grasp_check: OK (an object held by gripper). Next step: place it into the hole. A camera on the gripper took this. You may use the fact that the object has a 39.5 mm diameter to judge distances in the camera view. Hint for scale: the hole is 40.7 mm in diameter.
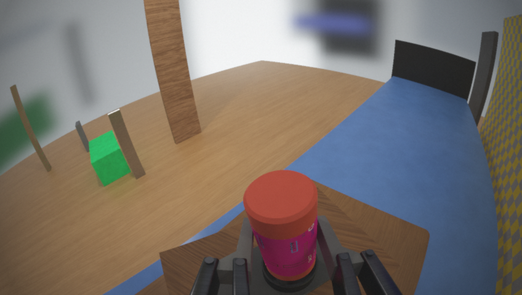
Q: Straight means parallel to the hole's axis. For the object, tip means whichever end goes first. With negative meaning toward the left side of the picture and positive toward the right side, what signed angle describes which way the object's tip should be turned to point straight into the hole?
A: -6°
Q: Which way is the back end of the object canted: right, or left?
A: It's canted left.
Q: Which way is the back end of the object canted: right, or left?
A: It's canted left.
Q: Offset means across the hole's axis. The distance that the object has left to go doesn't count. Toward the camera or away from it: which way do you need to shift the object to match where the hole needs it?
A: Away
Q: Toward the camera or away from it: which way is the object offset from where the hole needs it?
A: Toward
